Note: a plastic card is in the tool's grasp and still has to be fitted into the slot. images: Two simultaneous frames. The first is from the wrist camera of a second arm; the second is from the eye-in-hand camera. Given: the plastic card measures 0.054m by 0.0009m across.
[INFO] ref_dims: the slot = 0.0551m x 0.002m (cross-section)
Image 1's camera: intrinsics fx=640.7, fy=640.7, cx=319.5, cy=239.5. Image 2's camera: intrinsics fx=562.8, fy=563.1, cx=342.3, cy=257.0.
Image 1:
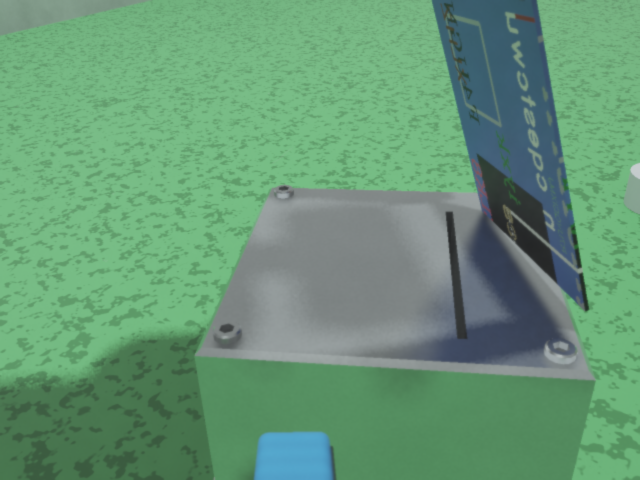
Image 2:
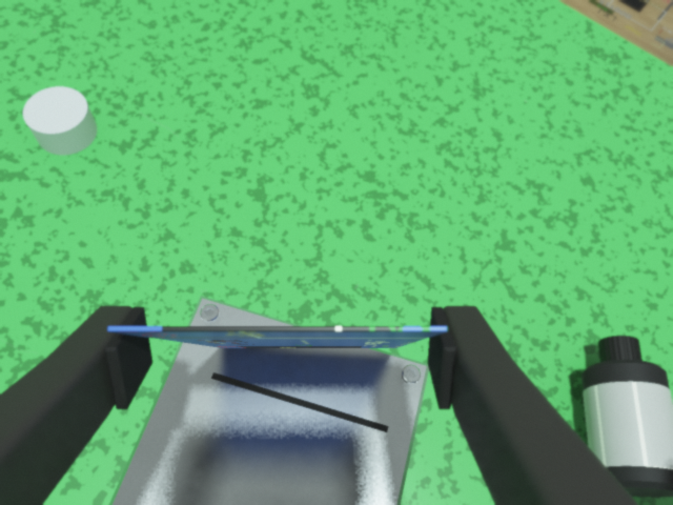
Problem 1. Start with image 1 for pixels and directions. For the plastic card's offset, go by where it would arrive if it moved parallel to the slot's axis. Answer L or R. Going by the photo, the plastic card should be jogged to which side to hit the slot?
L
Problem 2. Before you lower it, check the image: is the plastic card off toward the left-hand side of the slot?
No
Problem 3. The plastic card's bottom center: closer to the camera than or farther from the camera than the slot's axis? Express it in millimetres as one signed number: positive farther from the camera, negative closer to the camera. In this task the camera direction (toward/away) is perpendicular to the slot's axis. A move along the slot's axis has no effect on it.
4.8
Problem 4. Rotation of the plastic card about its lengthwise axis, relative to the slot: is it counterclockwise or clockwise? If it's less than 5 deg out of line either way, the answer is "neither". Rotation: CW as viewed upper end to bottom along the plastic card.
Counterclockwise
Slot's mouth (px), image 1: (454, 265)
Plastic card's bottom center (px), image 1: (527, 253)
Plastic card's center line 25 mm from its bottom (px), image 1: (506, 156)
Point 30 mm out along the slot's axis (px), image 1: (465, 145)
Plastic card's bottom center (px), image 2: (309, 346)
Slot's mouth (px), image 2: (299, 402)
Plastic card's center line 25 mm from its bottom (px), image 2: (303, 343)
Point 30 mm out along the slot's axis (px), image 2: (302, 375)
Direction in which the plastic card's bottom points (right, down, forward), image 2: [0.00, 0.19, 0.98]
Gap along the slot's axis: 2.8 mm
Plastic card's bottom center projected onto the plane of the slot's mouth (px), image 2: (308, 349)
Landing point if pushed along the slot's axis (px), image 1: (525, 263)
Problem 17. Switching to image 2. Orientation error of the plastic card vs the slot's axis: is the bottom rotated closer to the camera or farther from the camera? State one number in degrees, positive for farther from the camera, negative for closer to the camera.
17
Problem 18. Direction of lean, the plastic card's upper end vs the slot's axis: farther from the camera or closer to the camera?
Closer
